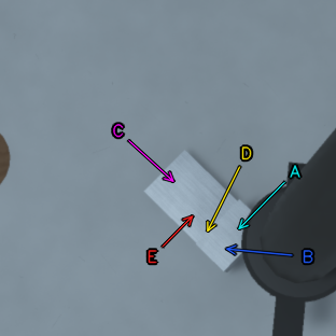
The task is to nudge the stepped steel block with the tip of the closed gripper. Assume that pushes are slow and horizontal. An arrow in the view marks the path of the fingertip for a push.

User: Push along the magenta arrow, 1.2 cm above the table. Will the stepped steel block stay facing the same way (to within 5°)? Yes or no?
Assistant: Yes
